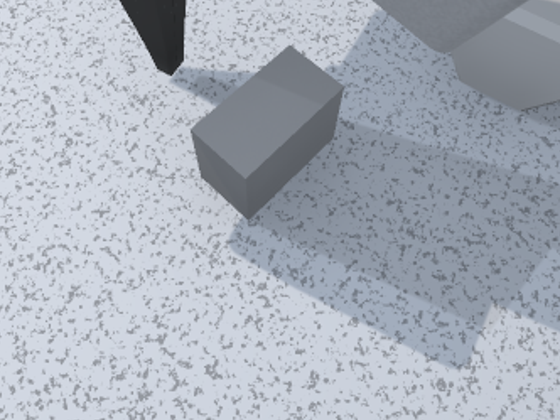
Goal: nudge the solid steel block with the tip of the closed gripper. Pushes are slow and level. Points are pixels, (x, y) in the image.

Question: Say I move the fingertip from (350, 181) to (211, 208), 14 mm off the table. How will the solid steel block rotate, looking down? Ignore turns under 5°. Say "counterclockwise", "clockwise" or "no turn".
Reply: clockwise
